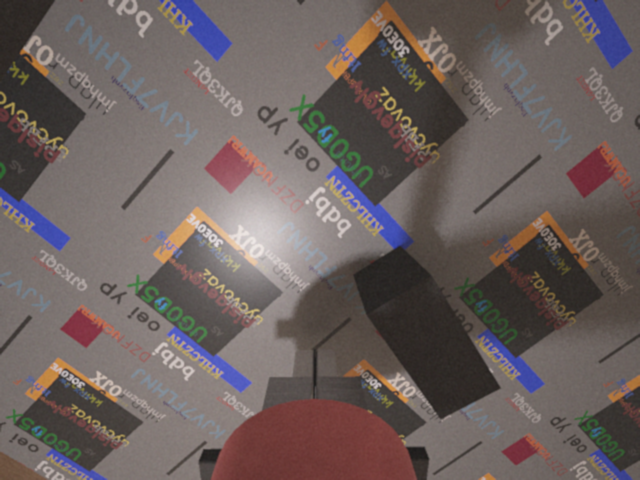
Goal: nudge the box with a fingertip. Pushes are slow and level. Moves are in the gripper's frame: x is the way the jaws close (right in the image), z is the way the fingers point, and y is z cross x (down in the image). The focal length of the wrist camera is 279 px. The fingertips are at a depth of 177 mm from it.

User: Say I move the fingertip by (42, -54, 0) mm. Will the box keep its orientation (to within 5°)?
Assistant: No.

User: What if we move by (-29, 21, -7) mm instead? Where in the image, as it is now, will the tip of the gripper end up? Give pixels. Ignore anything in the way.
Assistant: (269, 397)
